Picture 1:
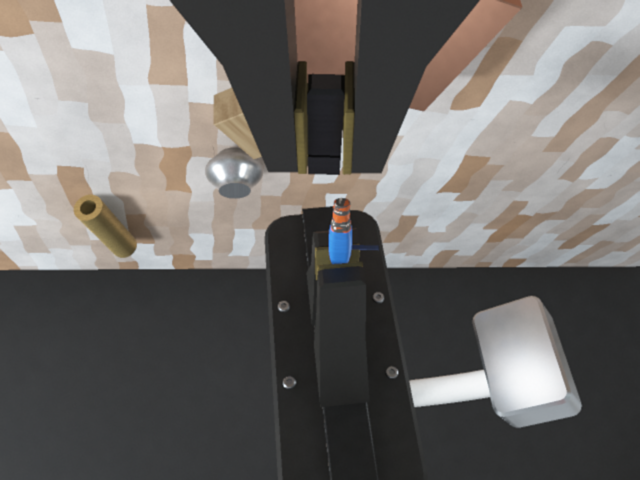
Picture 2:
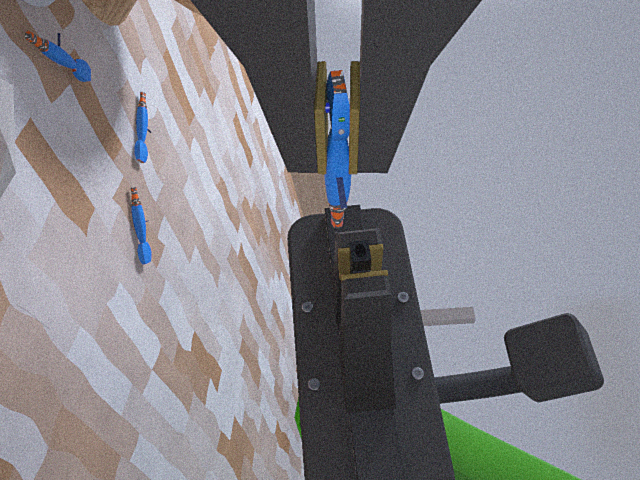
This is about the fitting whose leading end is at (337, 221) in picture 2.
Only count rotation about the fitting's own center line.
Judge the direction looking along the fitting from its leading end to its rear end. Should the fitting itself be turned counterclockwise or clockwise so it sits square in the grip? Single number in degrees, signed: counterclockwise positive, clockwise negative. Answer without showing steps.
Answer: +8
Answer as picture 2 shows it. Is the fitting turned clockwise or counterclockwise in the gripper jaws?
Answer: Counterclockwise
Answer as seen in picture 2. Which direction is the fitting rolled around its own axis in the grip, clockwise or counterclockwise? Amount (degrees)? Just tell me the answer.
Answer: 8 degrees counterclockwise
